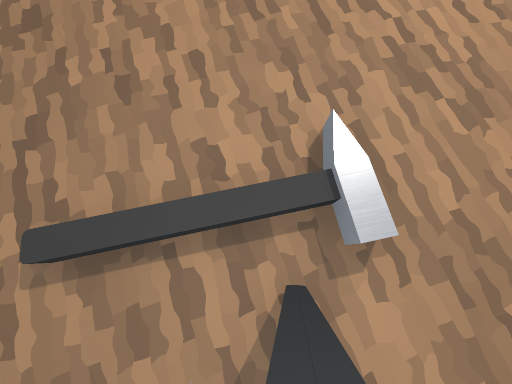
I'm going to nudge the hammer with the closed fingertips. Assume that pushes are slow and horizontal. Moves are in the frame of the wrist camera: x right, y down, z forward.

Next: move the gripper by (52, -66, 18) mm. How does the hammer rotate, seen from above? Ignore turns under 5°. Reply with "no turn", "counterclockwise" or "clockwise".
counterclockwise

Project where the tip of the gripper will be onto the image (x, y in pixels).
(357, 192)

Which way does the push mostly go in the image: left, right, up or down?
up

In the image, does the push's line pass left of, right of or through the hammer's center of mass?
Right of it

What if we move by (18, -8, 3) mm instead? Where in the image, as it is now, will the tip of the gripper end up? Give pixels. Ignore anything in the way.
(319, 275)
